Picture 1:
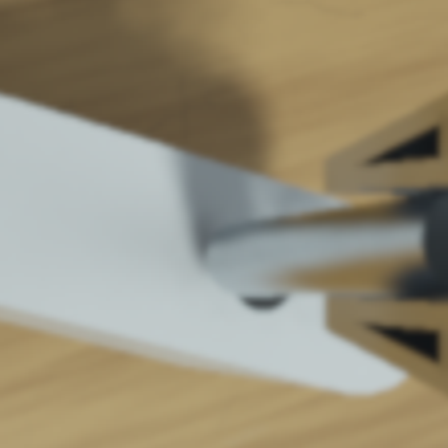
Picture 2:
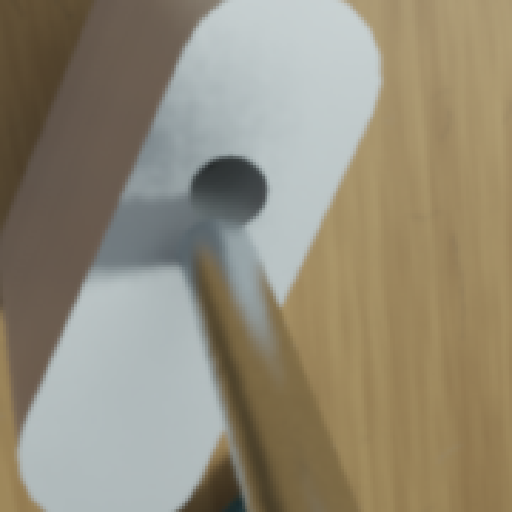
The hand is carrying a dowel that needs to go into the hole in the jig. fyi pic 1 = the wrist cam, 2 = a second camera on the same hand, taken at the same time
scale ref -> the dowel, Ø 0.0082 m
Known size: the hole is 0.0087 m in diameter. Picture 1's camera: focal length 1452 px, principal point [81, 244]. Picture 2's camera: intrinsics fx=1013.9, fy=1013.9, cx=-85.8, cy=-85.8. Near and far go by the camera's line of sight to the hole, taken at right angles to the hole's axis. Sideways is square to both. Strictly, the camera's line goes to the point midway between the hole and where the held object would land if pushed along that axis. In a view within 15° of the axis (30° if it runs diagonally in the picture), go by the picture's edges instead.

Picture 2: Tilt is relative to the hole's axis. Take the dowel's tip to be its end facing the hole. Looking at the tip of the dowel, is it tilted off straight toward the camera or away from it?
Toward
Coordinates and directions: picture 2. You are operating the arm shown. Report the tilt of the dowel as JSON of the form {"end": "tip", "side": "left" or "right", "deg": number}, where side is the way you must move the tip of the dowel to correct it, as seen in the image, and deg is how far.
{"end": "tip", "side": "left", "deg": 6.4}
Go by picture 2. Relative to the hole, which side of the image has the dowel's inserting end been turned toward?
Right
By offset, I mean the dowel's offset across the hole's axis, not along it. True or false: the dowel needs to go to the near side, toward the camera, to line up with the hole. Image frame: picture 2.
True
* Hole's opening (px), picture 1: [264, 273]
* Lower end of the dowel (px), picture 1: [241, 259]
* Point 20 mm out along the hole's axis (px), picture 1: [359, 276]
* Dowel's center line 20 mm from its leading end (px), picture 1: [309, 254]
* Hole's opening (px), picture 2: [228, 192]
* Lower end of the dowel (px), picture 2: [215, 250]
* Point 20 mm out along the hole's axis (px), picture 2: [291, 294]
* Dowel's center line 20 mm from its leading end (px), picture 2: [264, 396]
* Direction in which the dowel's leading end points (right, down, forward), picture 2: [0.06, -0.33, 0.94]
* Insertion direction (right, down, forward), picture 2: [0.02, -0.19, 0.98]
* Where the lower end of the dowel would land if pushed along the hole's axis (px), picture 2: [206, 232]
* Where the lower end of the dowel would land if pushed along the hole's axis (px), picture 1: [225, 259]
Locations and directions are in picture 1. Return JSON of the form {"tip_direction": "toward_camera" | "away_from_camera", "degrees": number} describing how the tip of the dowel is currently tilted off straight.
{"tip_direction": "away_from_camera", "degrees": 8.7}
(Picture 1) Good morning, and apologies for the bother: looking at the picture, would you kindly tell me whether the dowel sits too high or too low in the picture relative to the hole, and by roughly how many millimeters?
Too high, by 1.6 mm
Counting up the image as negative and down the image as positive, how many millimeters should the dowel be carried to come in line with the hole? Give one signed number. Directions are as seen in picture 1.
+1.6 mm
